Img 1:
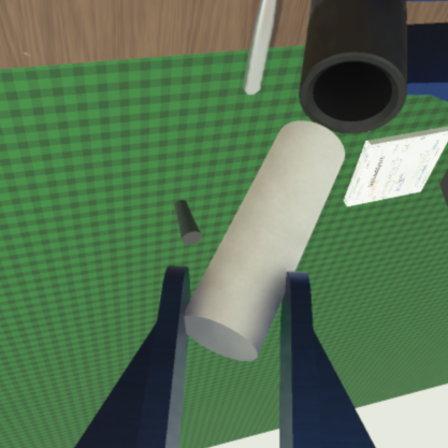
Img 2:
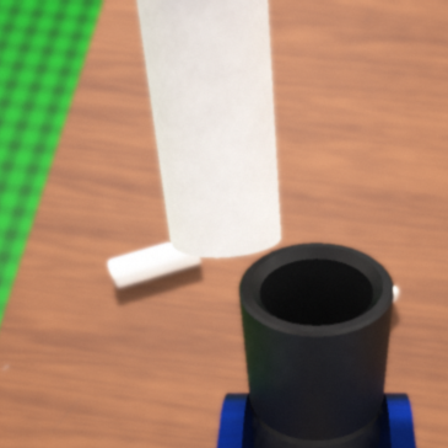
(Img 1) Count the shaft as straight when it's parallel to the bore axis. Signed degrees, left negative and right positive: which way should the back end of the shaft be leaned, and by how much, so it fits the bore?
+14.9°
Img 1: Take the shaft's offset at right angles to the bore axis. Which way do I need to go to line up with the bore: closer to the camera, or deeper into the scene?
Closer to the camera.
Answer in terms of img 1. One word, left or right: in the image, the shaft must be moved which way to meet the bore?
right
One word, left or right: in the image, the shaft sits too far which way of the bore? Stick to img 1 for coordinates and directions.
left
